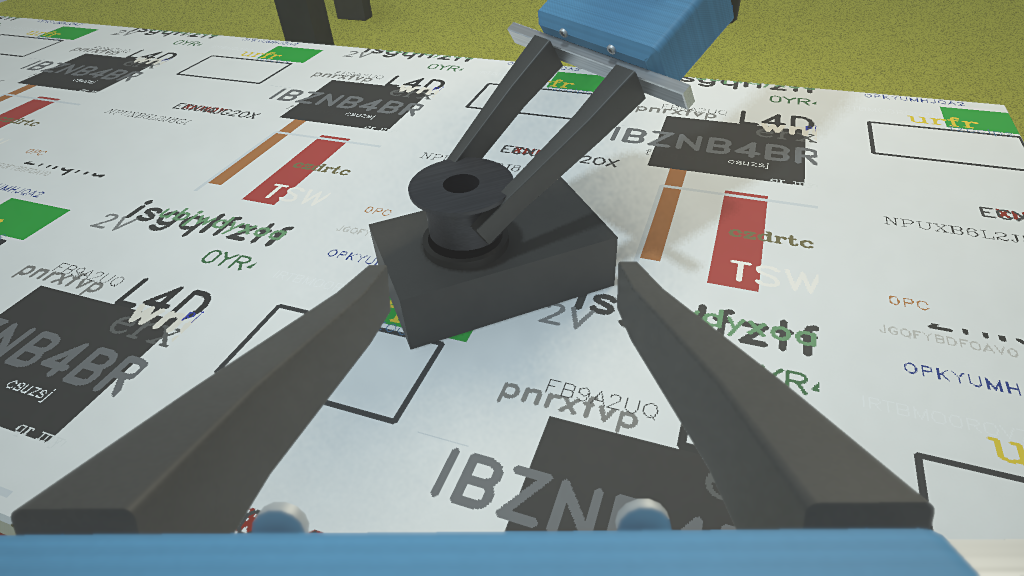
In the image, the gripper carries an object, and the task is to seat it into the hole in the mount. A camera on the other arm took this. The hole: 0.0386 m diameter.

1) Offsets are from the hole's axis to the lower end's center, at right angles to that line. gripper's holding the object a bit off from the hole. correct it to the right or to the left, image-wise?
to the left
